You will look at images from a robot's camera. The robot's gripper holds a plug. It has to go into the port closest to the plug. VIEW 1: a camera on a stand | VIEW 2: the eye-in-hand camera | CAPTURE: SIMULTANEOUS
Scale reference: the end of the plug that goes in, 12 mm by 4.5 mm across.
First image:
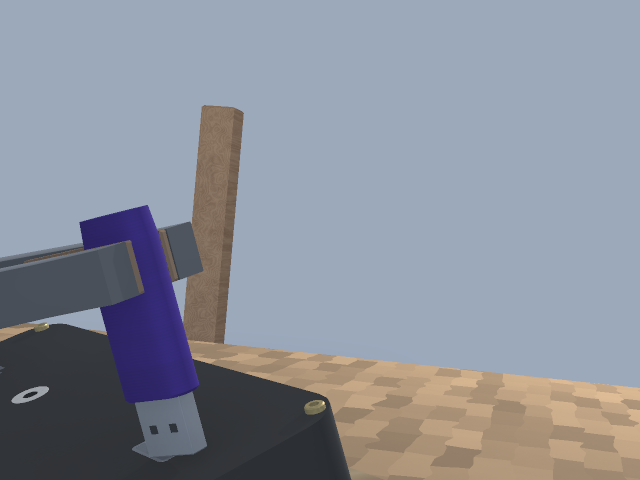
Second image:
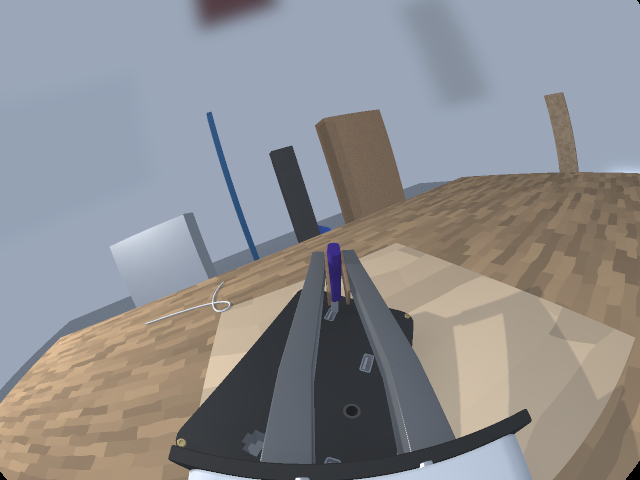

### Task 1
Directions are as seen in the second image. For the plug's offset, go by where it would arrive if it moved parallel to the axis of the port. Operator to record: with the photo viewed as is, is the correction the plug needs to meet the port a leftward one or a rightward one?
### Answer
Leftward
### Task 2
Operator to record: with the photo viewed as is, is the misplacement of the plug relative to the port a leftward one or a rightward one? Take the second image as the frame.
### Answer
Rightward
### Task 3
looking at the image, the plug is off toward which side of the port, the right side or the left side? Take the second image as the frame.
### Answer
the right side
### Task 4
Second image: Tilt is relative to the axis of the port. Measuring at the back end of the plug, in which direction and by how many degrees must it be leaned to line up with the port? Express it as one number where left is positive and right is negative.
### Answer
-7.1°
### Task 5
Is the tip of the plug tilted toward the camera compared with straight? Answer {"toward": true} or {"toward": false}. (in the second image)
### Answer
{"toward": false}
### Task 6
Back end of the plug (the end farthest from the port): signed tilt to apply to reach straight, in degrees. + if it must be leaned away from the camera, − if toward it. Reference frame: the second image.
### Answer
6.3°
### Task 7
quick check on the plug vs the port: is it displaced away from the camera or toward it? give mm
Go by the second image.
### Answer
away from the camera, 8 mm
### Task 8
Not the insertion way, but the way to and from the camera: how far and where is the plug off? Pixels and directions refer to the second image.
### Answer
8 mm too far from the camera
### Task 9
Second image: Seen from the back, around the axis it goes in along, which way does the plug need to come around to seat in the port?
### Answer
Clockwise
